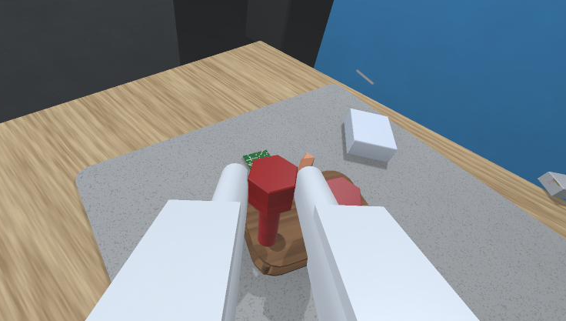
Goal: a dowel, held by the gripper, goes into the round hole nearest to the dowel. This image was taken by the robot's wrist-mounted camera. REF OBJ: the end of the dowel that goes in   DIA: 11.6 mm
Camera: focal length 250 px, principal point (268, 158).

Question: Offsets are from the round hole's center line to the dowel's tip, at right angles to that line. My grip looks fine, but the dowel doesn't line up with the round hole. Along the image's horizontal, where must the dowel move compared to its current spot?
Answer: To the right of it.

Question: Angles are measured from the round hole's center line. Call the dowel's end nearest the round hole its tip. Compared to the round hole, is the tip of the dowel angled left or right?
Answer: Right.

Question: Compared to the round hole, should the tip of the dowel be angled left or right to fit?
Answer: Left.

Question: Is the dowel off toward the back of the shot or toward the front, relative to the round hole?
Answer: Toward the front

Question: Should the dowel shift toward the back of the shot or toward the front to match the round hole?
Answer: Toward the back
